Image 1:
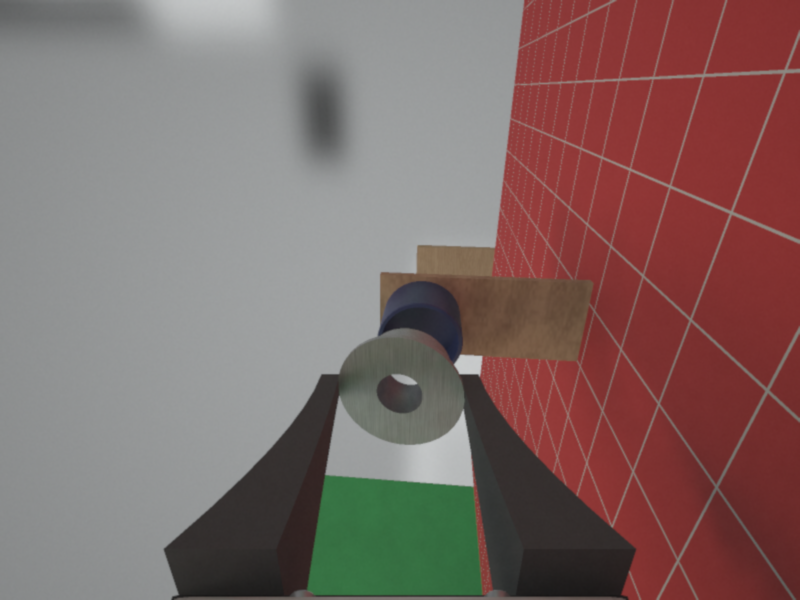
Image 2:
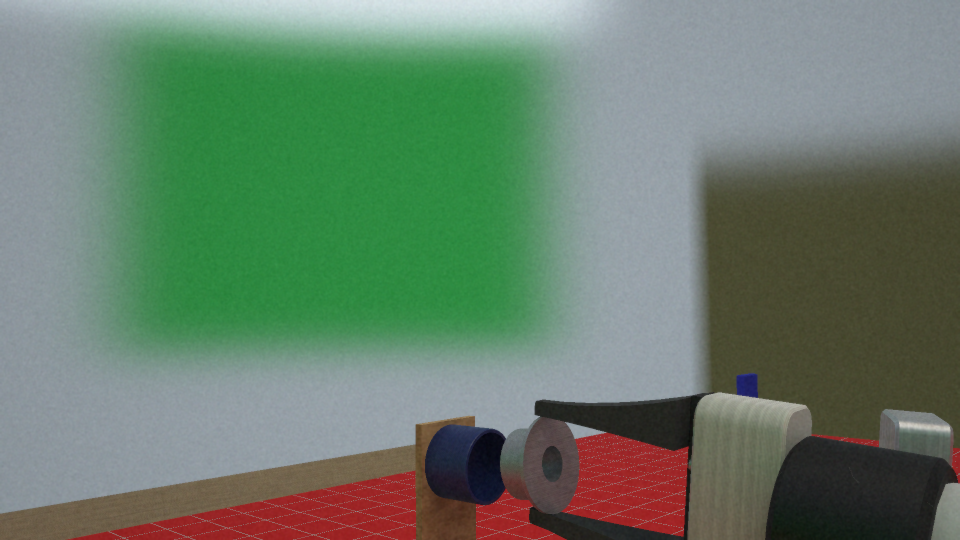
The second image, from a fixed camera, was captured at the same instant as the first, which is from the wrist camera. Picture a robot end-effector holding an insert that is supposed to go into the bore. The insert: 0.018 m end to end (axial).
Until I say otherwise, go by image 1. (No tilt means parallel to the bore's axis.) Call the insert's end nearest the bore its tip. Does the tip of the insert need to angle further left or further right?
Further left
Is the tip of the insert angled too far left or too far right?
Too far right
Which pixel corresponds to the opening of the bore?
(419, 342)
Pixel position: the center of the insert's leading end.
(408, 366)
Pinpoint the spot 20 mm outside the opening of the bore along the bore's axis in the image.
(417, 367)
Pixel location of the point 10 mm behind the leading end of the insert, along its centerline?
(403, 381)
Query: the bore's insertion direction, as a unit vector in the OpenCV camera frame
[0.09, -0.39, 0.91]
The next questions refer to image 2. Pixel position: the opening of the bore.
(489, 466)
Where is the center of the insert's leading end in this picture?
(521, 463)
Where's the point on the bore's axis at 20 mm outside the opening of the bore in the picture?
(521, 471)
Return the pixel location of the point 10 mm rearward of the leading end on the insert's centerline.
(538, 463)
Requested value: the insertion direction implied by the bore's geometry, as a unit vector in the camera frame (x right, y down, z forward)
[-0.77, 0.04, 0.64]
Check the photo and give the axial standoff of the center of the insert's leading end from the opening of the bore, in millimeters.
20.2
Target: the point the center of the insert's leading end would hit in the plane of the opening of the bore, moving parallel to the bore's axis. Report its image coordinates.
(489, 459)
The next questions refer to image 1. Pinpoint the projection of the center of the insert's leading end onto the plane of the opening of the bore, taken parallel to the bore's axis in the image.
(411, 341)
